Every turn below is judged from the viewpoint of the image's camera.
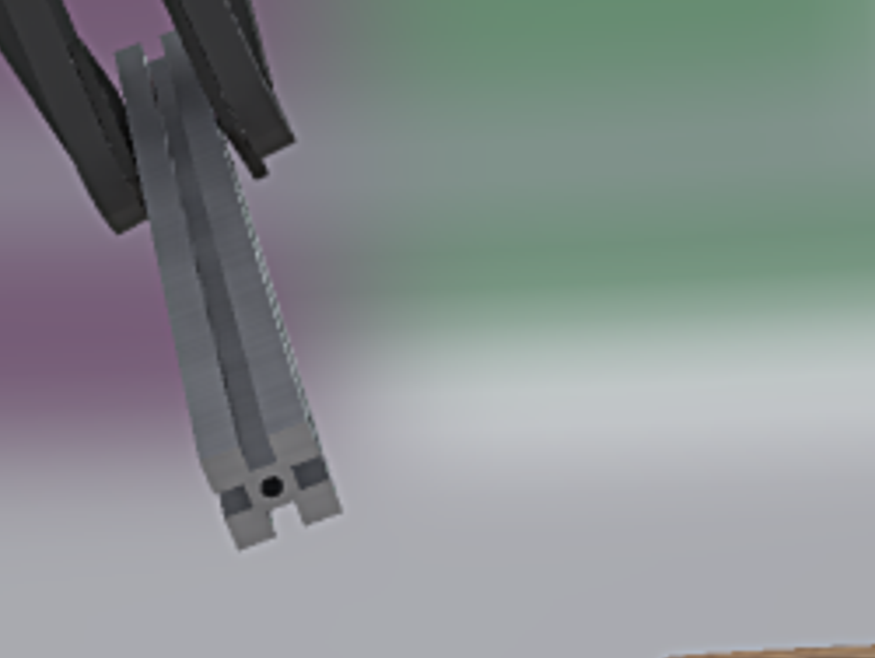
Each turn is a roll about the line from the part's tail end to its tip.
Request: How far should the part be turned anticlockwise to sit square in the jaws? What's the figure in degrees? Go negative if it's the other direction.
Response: 7.8
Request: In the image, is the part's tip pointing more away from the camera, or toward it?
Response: toward
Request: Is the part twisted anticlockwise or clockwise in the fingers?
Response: clockwise
